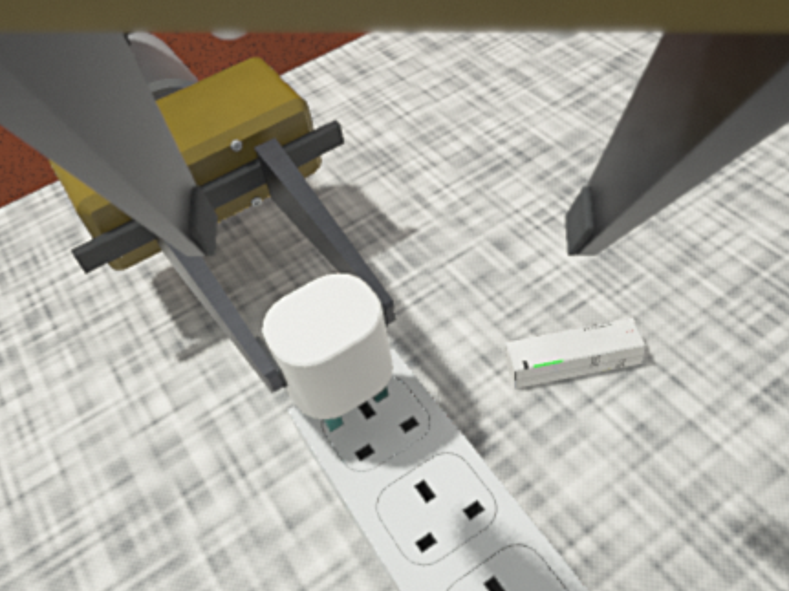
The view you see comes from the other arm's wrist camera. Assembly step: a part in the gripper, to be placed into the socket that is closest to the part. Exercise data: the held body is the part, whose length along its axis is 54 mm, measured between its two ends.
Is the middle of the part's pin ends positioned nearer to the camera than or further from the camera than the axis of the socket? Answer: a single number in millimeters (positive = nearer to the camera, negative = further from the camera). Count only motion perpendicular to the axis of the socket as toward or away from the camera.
-8.3
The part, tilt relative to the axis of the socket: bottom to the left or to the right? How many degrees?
0°
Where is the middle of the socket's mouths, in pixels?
(375, 422)
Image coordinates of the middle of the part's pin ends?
(346, 395)
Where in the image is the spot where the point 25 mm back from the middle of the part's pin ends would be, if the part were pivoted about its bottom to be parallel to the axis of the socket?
(335, 361)
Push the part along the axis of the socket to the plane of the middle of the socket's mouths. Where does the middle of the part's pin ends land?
(351, 411)
